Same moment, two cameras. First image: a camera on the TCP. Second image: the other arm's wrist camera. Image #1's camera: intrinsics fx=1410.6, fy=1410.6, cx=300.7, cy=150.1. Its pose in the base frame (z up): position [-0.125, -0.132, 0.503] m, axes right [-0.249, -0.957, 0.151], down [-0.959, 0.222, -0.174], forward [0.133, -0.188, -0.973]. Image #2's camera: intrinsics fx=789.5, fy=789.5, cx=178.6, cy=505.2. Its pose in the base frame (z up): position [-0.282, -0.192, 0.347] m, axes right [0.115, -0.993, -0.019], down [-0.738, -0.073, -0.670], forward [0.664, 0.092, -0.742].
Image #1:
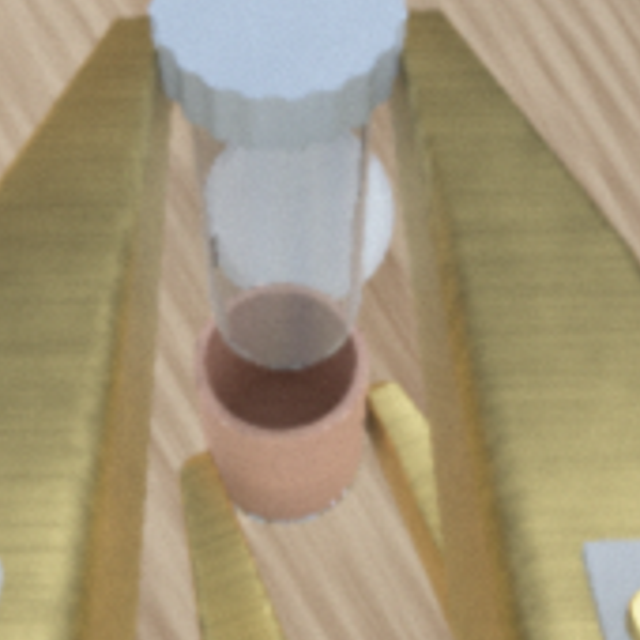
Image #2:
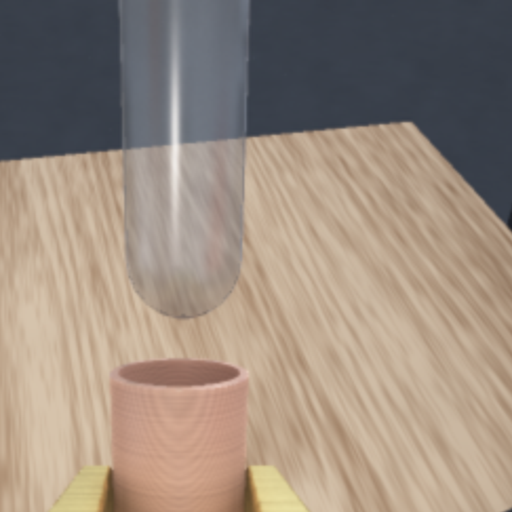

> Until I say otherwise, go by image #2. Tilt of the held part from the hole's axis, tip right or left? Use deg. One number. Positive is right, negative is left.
0
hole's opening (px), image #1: (280, 358)
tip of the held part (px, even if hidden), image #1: (286, 327)
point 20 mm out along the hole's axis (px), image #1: (279, 311)
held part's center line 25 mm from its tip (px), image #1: (284, 261)
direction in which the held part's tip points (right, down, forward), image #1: [0.00, 0.57, 0.82]
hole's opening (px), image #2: (179, 371)
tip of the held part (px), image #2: (183, 317)
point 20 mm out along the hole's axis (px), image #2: (179, 289)
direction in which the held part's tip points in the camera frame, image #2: [0.00, 0.93, 0.38]
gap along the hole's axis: 13.6 mm
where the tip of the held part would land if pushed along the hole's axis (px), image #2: (183, 372)
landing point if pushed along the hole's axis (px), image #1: (286, 359)
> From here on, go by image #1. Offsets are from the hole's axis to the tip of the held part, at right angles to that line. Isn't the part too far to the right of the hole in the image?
Yes
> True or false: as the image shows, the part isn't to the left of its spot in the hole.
True
